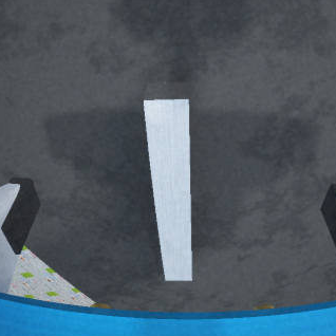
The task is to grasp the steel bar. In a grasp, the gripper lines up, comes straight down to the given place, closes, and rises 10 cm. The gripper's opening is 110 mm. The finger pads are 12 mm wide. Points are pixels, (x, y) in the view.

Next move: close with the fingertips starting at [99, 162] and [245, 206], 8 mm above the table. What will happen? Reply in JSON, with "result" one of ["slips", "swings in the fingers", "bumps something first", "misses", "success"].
{"result": "swings in the fingers"}
